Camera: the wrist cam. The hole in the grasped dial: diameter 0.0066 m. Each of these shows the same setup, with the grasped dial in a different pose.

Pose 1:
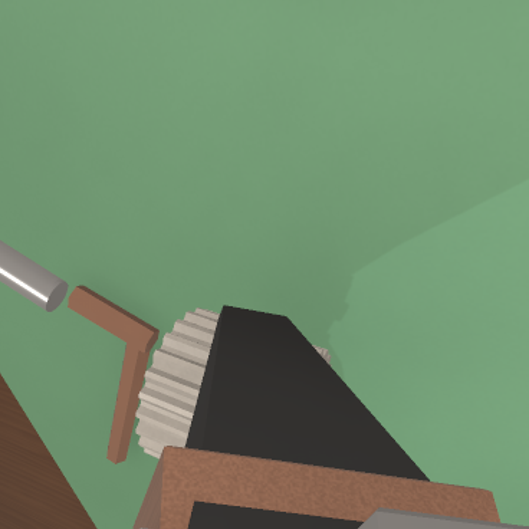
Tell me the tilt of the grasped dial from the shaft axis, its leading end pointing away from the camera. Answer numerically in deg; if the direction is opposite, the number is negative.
14.3
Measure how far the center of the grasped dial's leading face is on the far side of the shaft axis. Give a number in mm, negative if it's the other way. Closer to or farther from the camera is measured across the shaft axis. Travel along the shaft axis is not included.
-1
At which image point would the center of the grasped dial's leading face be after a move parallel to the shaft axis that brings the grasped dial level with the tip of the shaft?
(52, 300)
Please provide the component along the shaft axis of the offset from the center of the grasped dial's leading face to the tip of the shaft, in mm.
27 mm

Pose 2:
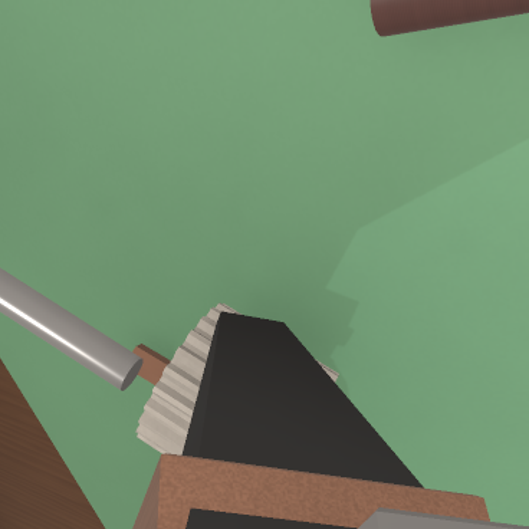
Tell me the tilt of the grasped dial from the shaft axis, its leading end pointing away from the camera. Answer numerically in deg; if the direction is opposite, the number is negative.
0.0
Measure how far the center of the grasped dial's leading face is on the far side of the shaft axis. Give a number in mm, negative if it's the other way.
4
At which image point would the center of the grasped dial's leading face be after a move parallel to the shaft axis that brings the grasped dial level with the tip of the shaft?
(152, 352)
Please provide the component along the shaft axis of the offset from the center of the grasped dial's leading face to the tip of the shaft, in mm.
6 mm

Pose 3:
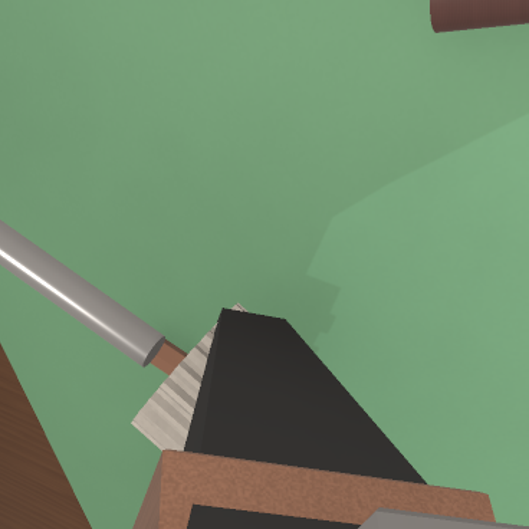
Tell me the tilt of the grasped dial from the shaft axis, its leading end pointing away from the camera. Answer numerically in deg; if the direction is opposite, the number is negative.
-6.1
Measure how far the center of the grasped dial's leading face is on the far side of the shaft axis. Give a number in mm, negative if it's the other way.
1
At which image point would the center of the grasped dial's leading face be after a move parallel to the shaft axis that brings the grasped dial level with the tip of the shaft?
(159, 345)
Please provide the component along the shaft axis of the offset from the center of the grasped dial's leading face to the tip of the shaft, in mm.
5 mm

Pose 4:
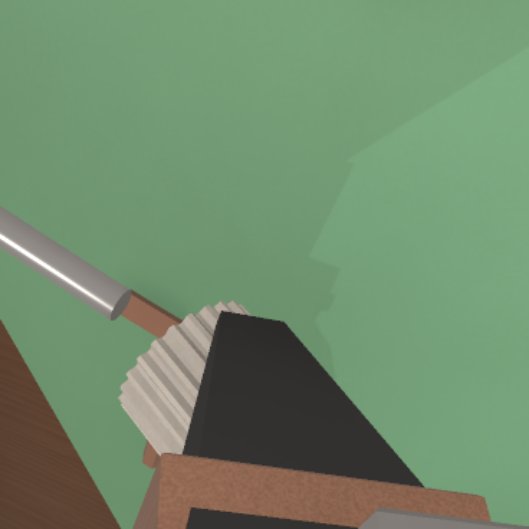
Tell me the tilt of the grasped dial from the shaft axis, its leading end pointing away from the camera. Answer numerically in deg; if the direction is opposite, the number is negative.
13.6
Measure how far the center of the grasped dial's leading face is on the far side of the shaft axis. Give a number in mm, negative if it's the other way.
-1
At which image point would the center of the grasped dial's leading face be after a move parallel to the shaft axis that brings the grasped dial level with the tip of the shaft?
(114, 312)
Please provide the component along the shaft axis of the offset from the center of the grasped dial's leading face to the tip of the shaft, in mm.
15 mm

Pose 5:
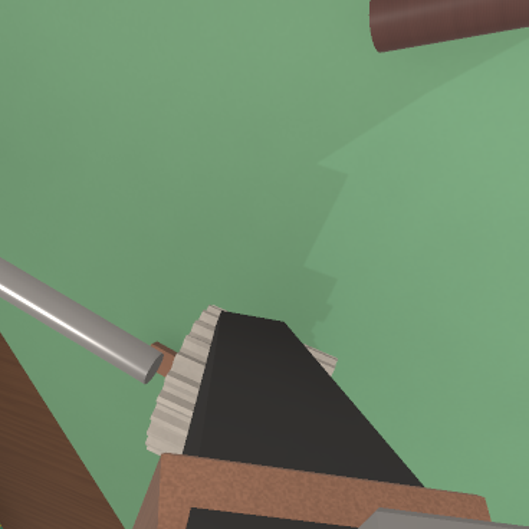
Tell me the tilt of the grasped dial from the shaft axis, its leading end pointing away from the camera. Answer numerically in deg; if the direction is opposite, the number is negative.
-0.2
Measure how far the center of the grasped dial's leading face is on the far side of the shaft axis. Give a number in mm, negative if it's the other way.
-4
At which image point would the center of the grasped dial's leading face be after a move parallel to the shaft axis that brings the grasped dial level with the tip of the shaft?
(152, 361)
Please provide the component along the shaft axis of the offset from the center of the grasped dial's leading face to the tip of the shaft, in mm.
6 mm
